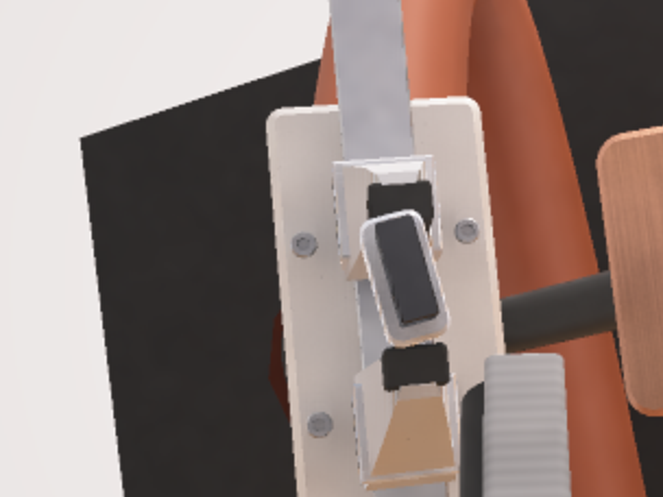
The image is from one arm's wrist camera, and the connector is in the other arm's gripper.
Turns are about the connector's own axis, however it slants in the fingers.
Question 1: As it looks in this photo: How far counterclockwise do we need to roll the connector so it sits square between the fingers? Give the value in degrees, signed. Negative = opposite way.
-10
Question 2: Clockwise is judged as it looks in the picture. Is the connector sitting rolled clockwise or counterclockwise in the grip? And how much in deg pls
10° counterclockwise
